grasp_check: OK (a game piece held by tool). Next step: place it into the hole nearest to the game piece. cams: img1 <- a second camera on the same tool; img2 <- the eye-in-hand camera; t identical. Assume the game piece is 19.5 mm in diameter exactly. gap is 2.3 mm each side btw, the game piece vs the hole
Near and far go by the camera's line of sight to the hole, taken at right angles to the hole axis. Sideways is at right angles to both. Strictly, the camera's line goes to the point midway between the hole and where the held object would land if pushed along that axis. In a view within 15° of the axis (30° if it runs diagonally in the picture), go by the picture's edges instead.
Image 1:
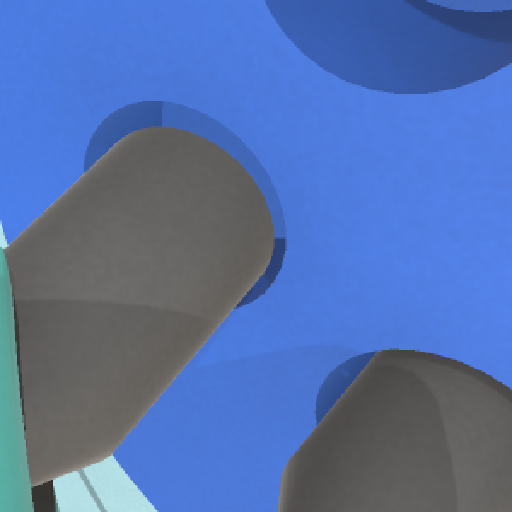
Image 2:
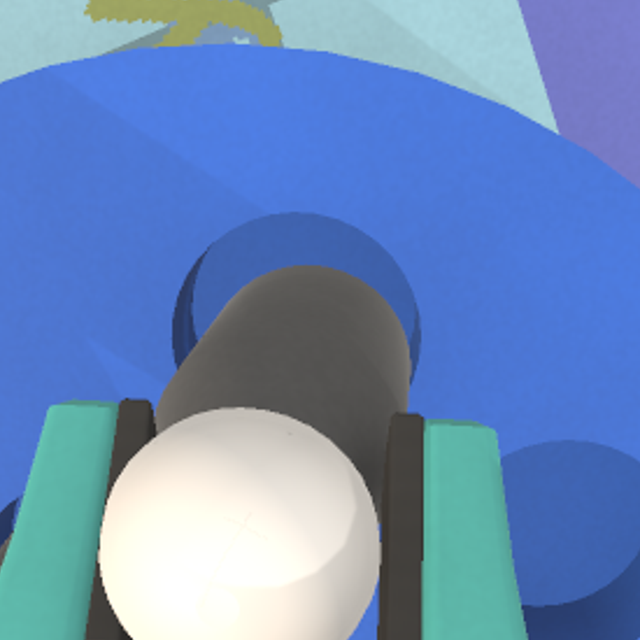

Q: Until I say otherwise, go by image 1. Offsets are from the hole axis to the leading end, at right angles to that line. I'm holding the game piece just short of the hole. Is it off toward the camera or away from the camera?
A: It's off toward the camera.
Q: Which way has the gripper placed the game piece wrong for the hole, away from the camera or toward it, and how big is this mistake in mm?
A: Toward the camera, 2.5 mm.
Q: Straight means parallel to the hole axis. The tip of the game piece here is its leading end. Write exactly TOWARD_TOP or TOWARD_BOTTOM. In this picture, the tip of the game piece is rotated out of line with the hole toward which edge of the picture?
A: TOWARD_TOP
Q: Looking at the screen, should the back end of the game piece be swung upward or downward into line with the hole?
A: upward
